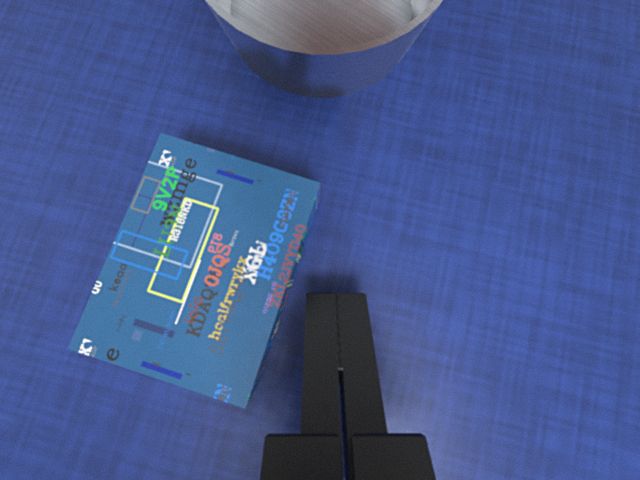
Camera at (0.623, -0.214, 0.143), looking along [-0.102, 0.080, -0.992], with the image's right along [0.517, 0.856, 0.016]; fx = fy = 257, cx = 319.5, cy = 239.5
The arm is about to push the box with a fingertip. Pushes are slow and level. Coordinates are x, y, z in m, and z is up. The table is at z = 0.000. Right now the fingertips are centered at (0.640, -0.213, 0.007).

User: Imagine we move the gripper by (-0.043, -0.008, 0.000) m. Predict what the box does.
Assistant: It slides, and turns counterclockwise by about 10° (seen from above).
